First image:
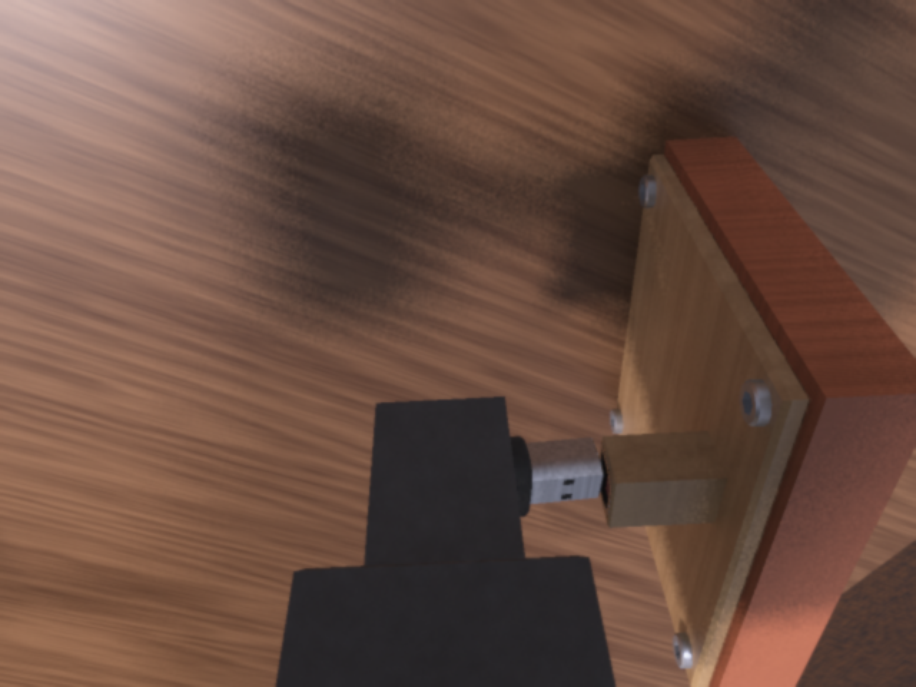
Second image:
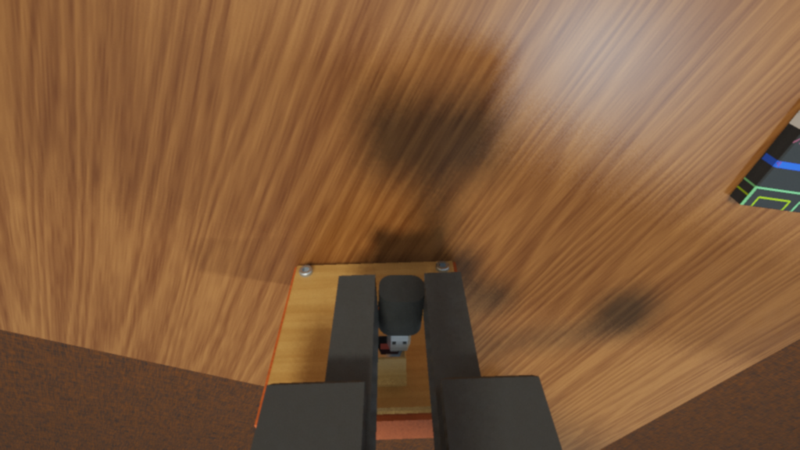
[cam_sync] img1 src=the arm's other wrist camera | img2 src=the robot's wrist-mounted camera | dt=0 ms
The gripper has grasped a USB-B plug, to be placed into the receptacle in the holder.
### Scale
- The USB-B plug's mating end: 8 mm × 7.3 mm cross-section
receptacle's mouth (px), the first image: (604, 481)
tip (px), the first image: (595, 469)
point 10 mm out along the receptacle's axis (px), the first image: (545, 484)
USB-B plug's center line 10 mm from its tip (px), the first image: (536, 475)
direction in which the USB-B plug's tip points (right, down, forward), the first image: [0.99, -0.08, 0.10]
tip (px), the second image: (398, 341)
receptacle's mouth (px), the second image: (389, 344)
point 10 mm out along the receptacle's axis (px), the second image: (388, 327)
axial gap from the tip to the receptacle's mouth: 1.8 mm
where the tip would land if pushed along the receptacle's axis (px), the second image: (398, 344)
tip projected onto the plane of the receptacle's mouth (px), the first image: (606, 468)
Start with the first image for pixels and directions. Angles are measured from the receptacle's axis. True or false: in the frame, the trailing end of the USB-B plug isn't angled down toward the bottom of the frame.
False
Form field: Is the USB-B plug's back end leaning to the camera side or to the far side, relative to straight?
The back end leans 6° to the camera side.
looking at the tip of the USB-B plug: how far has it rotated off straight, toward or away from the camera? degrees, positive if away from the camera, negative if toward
+6°
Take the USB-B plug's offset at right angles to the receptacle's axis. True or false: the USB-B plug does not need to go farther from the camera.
False
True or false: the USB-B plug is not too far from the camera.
True
